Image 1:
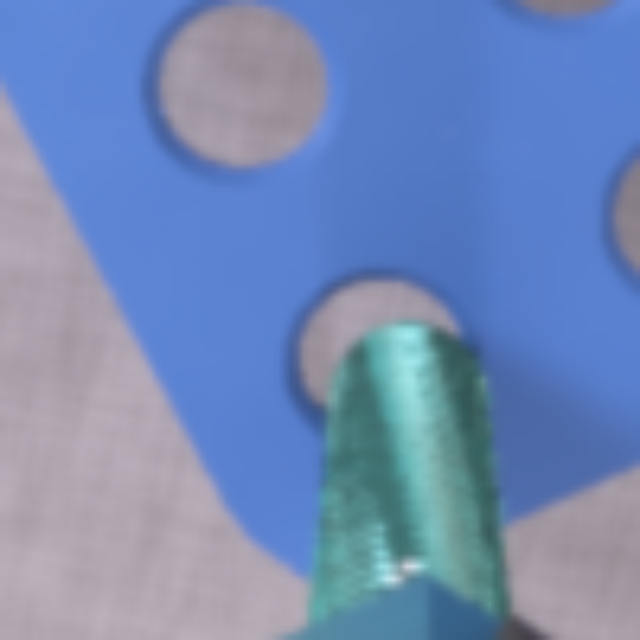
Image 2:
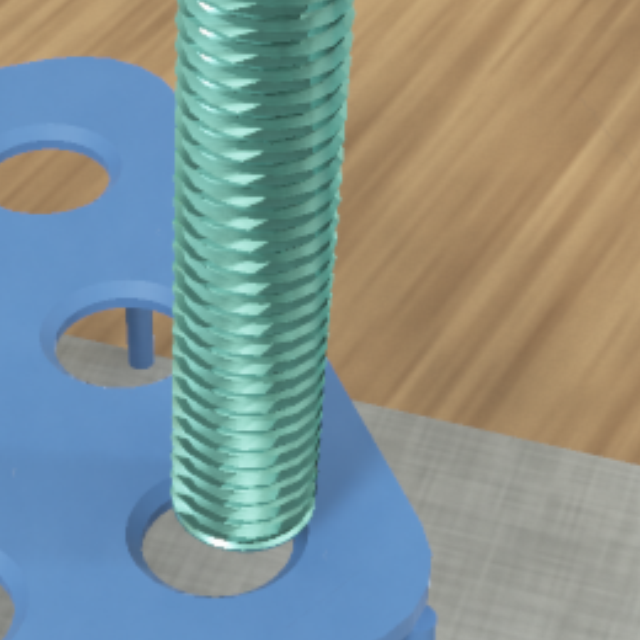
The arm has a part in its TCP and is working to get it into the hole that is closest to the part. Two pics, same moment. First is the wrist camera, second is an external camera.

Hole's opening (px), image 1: (381, 363)
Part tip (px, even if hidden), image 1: (409, 392)
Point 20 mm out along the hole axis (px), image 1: (382, 410)
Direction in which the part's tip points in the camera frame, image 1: [0.00, -0.43, 0.90]
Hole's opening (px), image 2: (217, 530)
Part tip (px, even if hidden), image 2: (243, 502)
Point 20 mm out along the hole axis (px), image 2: (214, 421)
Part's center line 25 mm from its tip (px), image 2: (249, 366)
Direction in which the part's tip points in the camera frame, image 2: [-0.08, 0.73, 0.68]
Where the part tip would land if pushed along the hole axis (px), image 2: (243, 514)
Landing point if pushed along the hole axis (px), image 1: (408, 387)
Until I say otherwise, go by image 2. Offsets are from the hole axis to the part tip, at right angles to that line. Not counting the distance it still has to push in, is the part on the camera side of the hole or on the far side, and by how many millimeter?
On the far side, 3.0 mm.
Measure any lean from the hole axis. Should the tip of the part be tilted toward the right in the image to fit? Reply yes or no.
yes
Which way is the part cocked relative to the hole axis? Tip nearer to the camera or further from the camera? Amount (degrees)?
Further, 1°
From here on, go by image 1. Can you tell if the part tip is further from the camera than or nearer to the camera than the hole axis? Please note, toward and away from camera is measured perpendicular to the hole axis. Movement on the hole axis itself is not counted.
Further
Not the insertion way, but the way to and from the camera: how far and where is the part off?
3.3 mm too far from the camera
